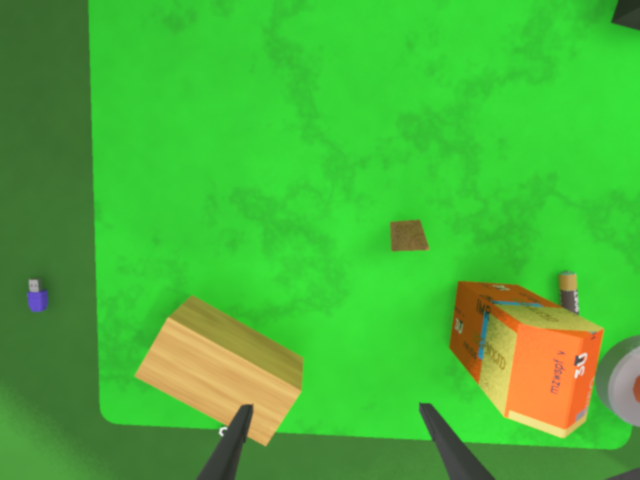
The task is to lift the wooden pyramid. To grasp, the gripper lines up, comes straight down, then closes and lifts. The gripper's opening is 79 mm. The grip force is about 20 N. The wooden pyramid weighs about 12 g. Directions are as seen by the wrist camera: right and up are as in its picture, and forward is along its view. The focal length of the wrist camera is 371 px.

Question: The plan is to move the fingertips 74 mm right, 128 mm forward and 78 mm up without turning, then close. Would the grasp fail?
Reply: No

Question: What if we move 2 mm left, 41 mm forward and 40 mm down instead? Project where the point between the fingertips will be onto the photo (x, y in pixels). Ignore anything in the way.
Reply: [329, 443]

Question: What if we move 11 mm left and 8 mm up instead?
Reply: [314, 389]
